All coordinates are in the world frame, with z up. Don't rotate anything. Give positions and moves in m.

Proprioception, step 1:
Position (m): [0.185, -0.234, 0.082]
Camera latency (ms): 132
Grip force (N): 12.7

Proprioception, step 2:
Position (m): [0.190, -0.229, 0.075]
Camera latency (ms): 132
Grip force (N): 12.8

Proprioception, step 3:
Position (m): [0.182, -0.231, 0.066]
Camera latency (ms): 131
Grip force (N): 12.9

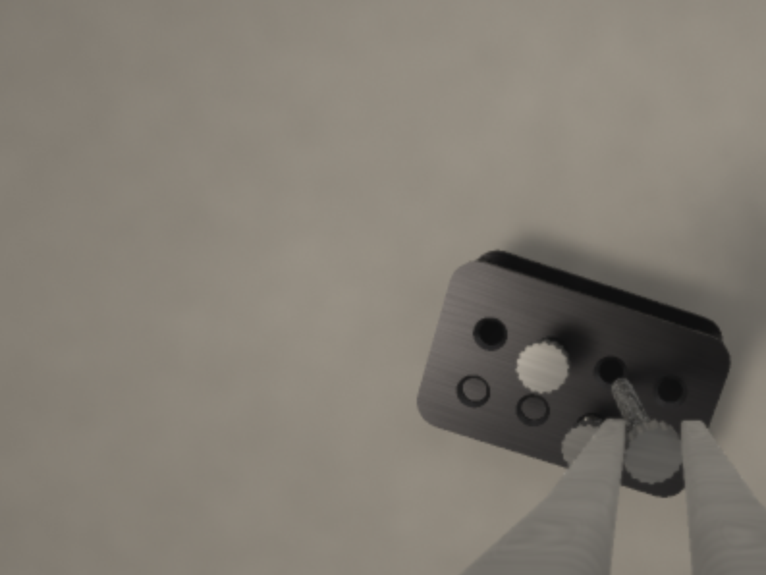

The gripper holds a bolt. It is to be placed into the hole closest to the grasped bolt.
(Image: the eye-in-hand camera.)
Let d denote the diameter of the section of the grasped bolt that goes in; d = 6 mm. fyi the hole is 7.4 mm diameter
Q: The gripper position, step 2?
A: [0.190, -0.229, 0.075]
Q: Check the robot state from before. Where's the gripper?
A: [0.182, -0.231, 0.066]
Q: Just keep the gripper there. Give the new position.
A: [0.182, -0.231, 0.066]
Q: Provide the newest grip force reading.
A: 12.9 N
